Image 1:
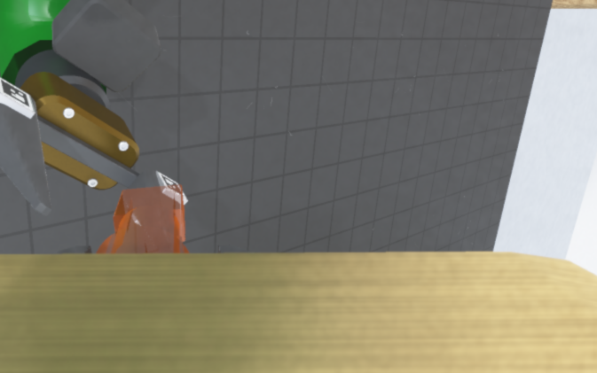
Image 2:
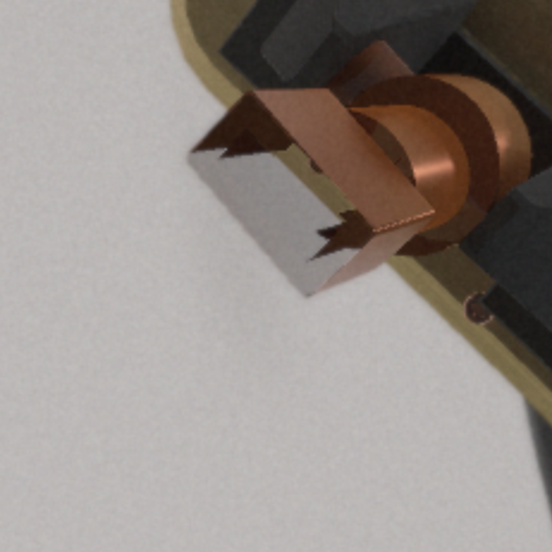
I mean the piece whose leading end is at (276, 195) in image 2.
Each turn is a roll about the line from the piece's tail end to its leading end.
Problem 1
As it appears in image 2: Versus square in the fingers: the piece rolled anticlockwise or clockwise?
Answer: clockwise
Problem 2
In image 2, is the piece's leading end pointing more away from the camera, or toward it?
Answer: toward
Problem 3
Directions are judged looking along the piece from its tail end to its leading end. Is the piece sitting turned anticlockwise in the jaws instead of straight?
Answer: yes
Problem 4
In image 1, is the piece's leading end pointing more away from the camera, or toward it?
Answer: away
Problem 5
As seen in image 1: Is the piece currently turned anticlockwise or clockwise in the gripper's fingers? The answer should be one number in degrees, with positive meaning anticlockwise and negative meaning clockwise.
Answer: 5.2
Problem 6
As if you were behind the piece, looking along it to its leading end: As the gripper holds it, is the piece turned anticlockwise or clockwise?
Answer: anticlockwise
